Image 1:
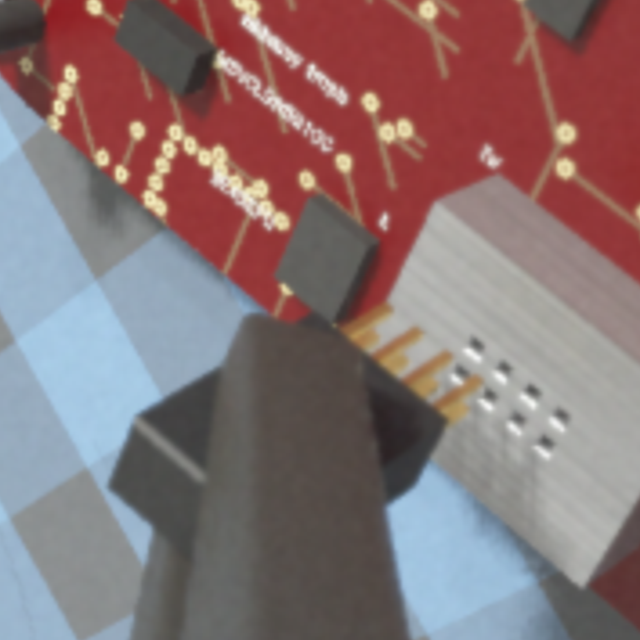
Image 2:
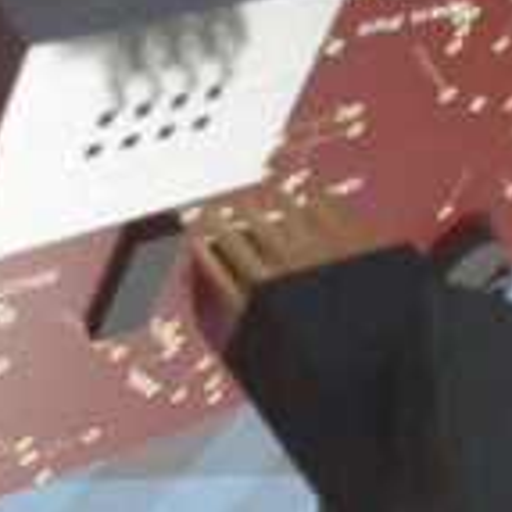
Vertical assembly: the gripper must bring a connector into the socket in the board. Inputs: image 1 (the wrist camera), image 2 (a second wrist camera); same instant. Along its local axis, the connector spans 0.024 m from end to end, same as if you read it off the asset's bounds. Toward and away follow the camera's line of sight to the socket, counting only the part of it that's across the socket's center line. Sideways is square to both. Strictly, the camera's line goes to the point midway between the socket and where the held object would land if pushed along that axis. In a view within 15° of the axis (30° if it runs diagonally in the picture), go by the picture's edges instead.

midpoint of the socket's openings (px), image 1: (509, 396)
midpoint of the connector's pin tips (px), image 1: (426, 358)
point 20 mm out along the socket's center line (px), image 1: (325, 502)
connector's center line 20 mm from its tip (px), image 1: (231, 486)
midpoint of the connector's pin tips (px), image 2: (254, 215)
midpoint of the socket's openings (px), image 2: (155, 121)
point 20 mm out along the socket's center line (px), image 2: (353, 385)
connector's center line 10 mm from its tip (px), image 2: (348, 341)
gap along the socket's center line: 6 mm
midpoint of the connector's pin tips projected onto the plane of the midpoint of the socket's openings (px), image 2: (196, 139)
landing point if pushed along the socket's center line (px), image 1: (480, 329)

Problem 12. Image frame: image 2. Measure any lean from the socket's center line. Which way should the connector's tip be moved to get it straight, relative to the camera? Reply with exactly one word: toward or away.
toward

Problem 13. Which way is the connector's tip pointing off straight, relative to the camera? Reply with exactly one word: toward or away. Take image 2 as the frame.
away

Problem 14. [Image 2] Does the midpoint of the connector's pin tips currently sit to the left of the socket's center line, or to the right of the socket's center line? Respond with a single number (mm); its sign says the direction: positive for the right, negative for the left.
+1

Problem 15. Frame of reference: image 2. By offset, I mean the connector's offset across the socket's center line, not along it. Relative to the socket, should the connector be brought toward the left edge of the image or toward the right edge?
It should be brought toward the left edge.

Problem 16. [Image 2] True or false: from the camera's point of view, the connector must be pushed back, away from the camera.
False
